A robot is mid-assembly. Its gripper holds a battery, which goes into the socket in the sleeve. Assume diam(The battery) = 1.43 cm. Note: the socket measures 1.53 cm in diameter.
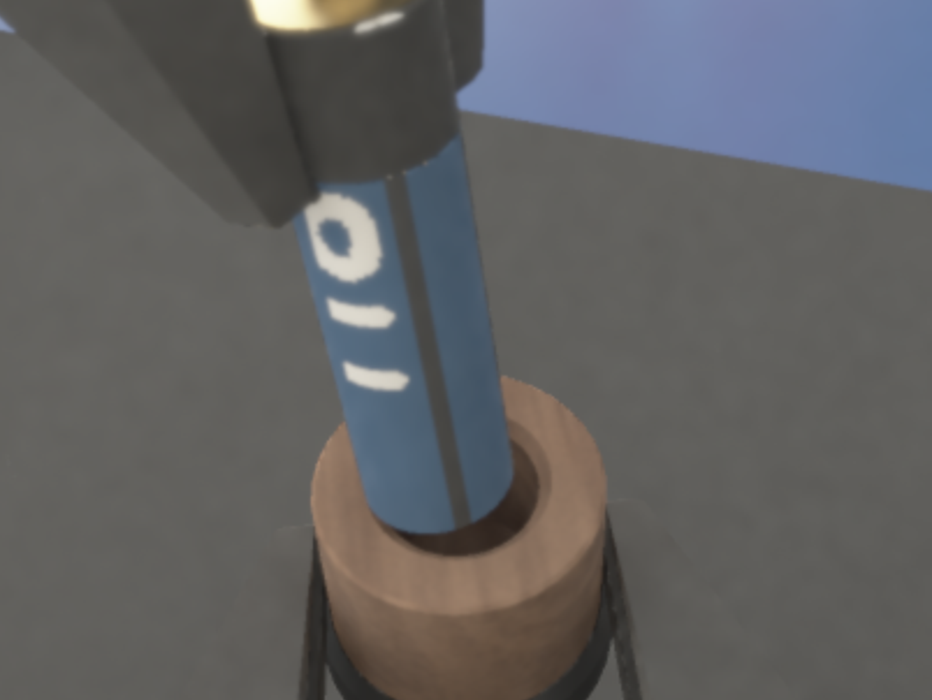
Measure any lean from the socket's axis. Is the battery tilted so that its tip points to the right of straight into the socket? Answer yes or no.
yes
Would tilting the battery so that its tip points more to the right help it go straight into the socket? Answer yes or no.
no
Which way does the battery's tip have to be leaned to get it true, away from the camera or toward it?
Away
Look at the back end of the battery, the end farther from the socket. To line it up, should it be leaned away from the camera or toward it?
Toward it
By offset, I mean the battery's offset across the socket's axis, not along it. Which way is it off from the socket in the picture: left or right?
Left
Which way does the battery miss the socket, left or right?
left
